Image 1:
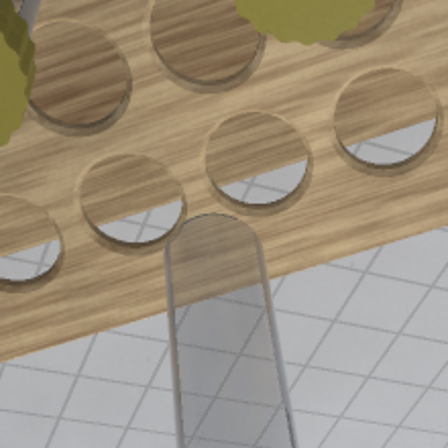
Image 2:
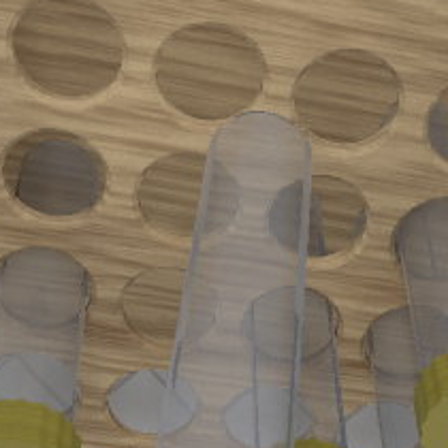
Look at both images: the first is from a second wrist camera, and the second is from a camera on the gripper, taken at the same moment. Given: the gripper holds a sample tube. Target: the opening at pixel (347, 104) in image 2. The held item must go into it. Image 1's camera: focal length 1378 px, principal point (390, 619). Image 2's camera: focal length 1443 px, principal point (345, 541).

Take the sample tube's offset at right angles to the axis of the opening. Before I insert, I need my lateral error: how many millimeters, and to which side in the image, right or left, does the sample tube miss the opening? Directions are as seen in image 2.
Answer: 14 mm, left
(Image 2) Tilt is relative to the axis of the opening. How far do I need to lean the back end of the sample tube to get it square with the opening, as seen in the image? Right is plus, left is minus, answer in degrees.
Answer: 5°
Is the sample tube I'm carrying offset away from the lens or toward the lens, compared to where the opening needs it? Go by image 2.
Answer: It's offset toward the lens.
